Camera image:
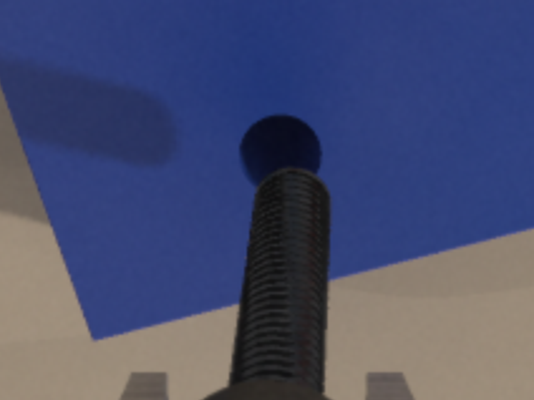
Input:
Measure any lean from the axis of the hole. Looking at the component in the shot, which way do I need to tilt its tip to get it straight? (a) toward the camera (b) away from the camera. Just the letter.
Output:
b
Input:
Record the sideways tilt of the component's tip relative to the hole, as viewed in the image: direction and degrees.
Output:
Right, 3°
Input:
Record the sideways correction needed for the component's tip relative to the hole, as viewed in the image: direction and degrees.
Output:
Left, 3°
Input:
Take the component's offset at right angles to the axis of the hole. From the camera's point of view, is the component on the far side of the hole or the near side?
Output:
The far side
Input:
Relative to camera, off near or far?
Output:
Far
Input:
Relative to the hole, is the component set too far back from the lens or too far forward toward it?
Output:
Too far back from the lens, 2.7 mm.
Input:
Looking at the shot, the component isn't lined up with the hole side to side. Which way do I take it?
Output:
Left
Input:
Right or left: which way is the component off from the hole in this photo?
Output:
It's off to the right.
